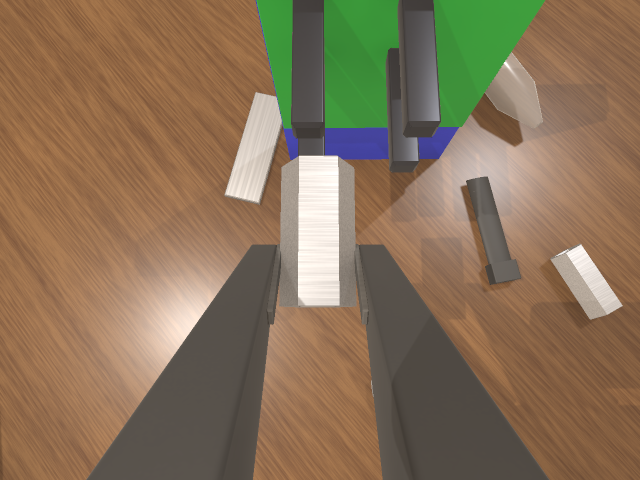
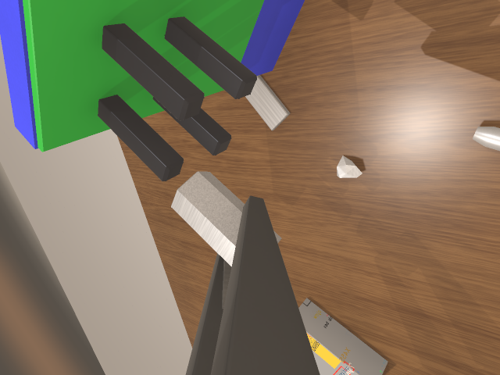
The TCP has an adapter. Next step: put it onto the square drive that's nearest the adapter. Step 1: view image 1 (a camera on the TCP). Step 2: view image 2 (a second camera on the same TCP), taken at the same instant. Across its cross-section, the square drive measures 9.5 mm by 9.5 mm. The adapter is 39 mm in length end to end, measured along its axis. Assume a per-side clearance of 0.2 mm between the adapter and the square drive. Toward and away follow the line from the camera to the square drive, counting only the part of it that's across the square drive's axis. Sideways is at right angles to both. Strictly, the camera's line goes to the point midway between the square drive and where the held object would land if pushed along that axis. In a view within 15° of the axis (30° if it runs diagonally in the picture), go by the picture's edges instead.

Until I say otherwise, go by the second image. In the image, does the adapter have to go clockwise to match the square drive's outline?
No.
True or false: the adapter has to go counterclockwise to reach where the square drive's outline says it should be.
True.
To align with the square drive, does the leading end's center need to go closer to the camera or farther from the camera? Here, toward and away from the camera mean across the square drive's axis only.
Farther
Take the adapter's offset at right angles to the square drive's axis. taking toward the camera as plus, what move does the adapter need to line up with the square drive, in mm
-3.9 mm
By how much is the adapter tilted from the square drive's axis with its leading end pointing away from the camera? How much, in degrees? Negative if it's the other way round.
-1
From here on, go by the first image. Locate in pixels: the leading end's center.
[317, 166]
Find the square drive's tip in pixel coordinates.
[308, 133]
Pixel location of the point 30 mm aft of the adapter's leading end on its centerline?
[317, 272]
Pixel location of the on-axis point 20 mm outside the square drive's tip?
[307, 199]
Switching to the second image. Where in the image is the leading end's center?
[190, 188]
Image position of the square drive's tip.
[174, 171]
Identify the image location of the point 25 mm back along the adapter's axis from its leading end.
[236, 232]
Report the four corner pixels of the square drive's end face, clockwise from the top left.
[169, 169], [184, 161], [180, 174], [165, 181]
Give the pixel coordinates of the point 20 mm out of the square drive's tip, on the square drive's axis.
[208, 204]
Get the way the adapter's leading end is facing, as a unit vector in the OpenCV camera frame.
[-0.72, -0.65, 0.23]
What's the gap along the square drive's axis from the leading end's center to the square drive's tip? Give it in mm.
11.3 mm
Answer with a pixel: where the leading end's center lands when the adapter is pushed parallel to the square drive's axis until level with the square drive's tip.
[171, 169]
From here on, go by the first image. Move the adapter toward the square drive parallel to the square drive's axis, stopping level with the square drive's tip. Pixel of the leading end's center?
[317, 129]
